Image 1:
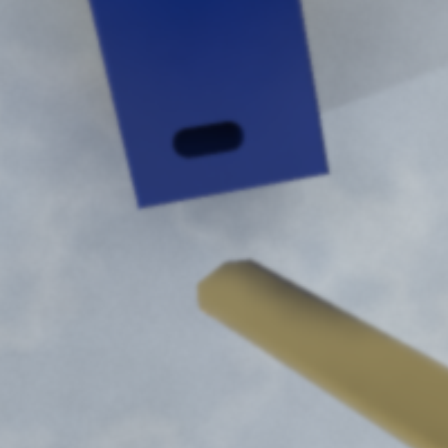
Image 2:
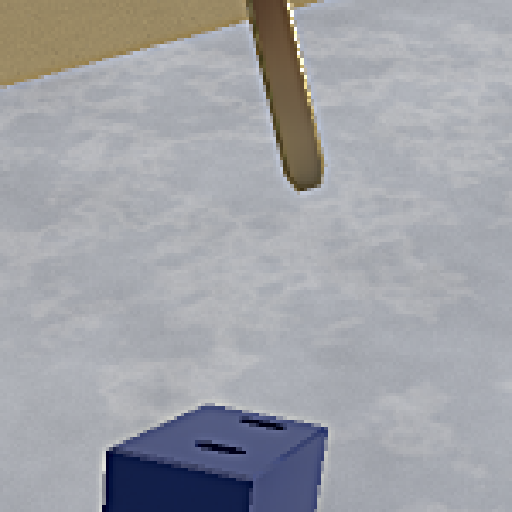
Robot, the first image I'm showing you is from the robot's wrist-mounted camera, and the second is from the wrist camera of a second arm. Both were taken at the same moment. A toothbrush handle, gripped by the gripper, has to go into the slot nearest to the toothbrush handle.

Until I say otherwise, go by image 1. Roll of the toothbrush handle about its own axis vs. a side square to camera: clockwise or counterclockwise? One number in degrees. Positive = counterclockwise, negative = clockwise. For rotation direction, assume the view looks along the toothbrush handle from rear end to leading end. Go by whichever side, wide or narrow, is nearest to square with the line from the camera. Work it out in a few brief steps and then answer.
Across its leading end, its midline runs from x=197, y=290 to x=231, y=263
Square to the camera, that would run from x=202, y=295 to x=226, y=259
So it's rolled about 21° clockwise
=> -21
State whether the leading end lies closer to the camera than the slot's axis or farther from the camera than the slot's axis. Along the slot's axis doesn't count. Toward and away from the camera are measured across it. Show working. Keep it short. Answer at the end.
Image 1: leading end at x=214, y=277, slot at x=208, y=139
Image 2: leading end at x=309, y=189, slot at x=262, y=423
Let g be the gap along the axis, d the offset away from image 1's camera, and s the offset to the right in image 1
s ≈ -3.5 mm
In image 1 it looks 17.7 mm out along the axis: 0.28 g + 0.96 d + 0.03 s = 17.7
In image 2 it looks 52.3 mm out along the axis: 0.97 g + 0.22 d + 0.07 s = 52.3
Solving: g = 53.5 mm, d = 2.9 mm
=> Farther
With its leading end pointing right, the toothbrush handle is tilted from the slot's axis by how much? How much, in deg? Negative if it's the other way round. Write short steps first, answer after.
Leading end at x=214, y=277
30 mm back along its center line: x=333, y=348
If it were straight, that would be at x=235, y=381
The difference has a component of 103.8 px right
At about 9.22 px/mm, that's 103.8 / 9.22 = 11.3 mm
Its rear end leans asin(11.3 / 30) = 22° that way, so its leading end points left
=> -22
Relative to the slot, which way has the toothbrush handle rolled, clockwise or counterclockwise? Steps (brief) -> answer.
Across its leading end, its midline runs from x=197, y=290 to x=231, y=263
Matched to the slot, that would run from x=194, y=284 to x=234, y=270
So it's rolled about 20° counterclockwise
=> Counterclockwise
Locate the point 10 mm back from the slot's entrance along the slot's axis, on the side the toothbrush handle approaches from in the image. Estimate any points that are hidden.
x=213, y=156
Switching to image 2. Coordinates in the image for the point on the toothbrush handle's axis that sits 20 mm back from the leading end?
x=287, y=93
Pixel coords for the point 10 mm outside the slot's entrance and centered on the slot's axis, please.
x=267, y=382
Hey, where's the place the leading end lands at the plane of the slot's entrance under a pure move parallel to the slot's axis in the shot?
x=279, y=424
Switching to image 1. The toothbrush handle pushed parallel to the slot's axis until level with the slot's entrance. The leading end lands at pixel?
x=191, y=159
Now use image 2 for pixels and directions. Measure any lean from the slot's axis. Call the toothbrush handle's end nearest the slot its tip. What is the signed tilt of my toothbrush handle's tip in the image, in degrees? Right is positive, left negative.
21°
